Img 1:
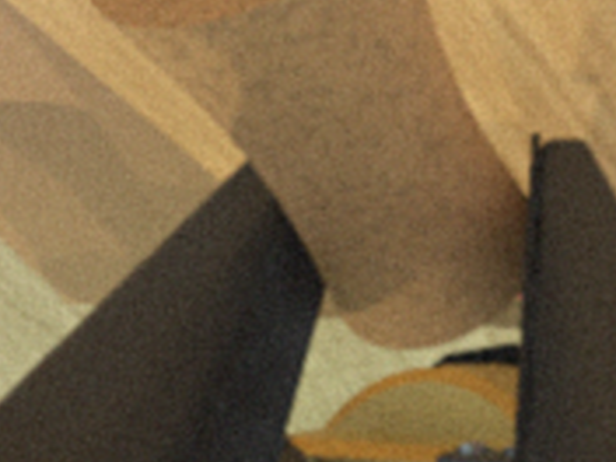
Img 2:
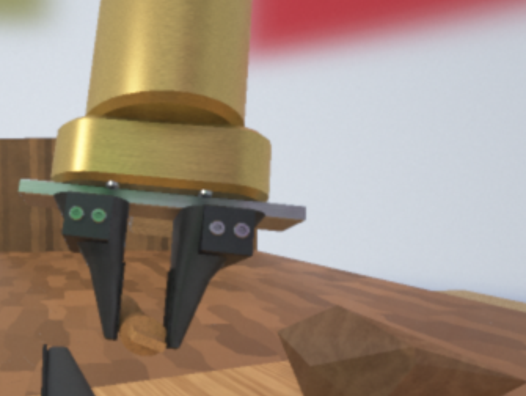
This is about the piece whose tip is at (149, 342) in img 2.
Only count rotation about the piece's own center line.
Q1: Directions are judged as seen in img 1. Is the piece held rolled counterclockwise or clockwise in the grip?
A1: counterclockwise

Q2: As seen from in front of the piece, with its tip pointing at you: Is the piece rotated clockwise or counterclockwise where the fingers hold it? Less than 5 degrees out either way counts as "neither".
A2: clockwise
